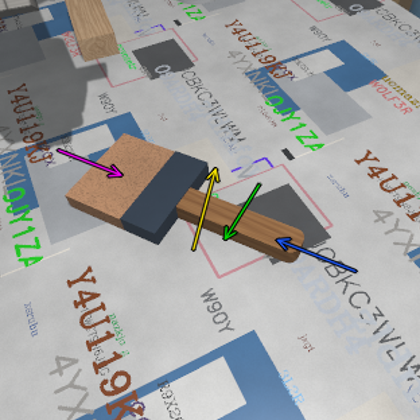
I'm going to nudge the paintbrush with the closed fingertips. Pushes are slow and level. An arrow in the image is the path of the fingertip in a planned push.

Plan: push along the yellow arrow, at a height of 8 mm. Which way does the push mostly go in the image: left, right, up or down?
up

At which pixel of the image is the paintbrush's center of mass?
[169, 196]

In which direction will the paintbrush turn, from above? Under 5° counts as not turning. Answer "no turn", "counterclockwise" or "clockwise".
counterclockwise
